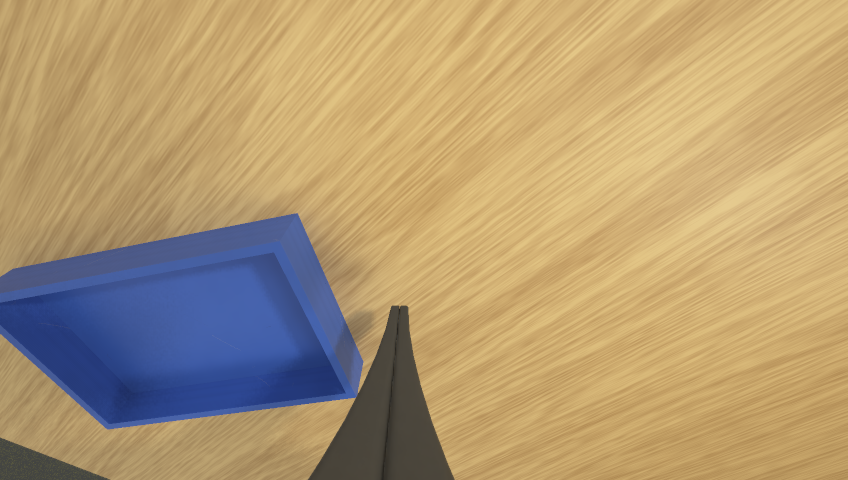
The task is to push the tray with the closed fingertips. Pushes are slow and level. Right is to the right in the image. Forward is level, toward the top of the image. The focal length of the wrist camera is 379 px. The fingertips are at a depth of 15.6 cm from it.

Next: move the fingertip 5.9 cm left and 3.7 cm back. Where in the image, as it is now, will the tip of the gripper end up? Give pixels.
(275, 371)

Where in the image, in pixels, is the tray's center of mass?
(195, 328)

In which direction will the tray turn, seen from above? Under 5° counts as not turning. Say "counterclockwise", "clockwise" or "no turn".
clockwise
